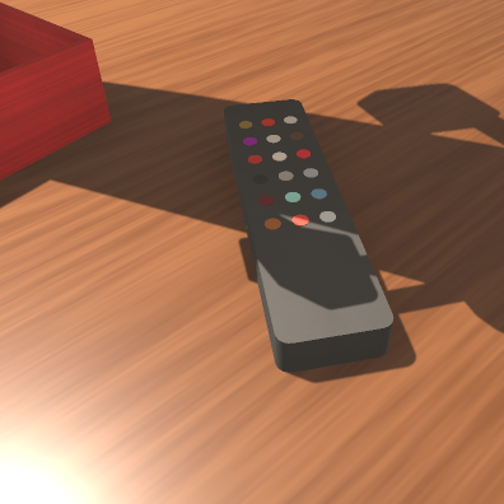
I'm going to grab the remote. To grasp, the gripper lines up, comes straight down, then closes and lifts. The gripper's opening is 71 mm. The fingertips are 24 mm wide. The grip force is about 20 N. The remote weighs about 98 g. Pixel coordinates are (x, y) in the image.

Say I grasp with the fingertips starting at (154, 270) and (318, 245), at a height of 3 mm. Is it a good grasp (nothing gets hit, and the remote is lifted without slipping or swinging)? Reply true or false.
false
